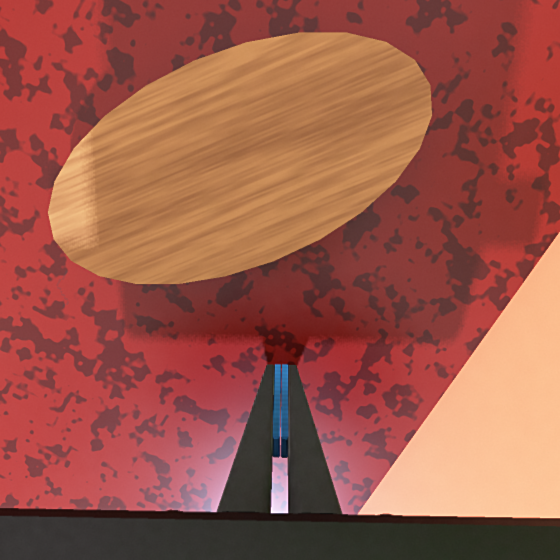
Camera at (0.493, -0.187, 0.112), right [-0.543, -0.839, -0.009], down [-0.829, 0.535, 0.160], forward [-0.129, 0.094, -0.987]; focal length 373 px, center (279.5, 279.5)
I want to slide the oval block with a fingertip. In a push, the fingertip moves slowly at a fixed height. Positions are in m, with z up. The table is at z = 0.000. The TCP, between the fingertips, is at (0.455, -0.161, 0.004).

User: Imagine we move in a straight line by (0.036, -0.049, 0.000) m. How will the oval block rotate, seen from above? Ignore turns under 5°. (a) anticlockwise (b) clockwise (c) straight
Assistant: a

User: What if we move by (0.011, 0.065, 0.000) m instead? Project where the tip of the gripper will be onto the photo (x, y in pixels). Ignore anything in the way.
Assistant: (91, 449)
